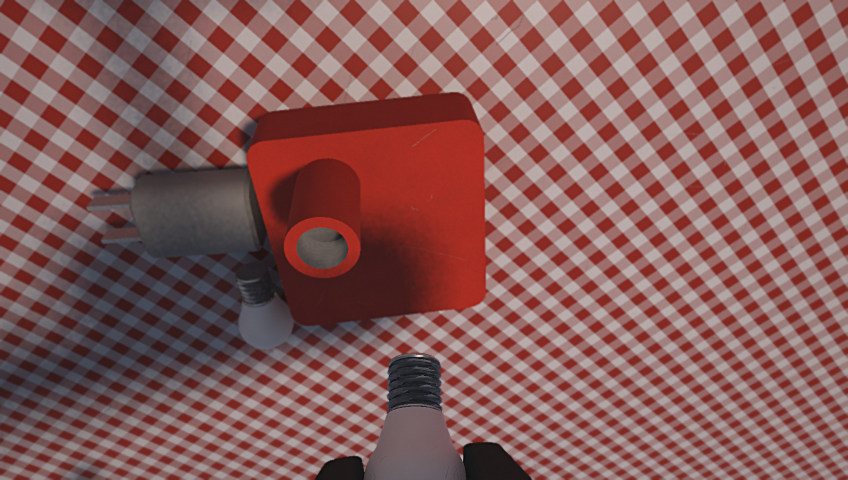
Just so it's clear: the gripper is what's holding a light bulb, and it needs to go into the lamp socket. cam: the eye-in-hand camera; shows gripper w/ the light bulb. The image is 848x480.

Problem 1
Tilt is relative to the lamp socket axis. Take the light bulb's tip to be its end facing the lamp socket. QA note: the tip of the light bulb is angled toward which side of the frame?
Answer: Right
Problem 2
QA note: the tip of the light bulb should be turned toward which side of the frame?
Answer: Left
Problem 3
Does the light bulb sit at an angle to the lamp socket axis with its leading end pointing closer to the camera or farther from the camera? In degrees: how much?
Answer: Closer, 18°
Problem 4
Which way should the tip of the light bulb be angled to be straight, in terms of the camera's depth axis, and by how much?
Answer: Away from the camera, 18°
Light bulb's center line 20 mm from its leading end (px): (415, 456)
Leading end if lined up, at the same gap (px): (313, 338)
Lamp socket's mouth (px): (322, 248)
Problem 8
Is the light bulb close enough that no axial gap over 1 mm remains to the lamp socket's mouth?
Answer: No
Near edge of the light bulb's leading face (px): (415, 351)
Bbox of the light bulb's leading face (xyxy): [388, 351, 439, 373]
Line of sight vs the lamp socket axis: 36°
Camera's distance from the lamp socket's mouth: 14.5 cm
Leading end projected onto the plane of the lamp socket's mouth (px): (405, 273)
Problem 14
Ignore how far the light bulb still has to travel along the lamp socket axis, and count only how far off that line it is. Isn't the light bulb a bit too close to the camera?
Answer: No
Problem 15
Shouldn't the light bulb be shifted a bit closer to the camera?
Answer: Yes
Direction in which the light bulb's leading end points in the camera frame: [-0.02, -0.80, 0.60]
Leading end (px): (414, 363)
